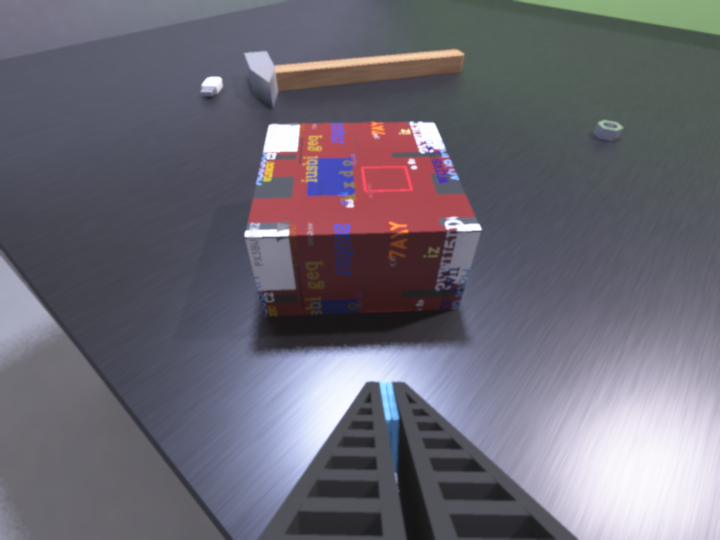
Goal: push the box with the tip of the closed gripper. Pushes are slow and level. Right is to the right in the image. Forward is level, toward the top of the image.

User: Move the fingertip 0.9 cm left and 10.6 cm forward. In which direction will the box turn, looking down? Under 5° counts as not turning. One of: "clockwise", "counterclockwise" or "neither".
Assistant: neither

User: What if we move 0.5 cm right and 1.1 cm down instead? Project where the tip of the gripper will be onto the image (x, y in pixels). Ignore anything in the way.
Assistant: (397, 418)

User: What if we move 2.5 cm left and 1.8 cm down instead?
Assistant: (316, 425)

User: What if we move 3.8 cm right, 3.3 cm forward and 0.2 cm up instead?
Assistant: (473, 328)

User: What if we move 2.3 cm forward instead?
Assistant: (382, 351)

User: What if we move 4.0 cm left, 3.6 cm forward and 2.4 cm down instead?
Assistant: (292, 356)

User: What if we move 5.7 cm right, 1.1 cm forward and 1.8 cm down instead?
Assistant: (520, 401)
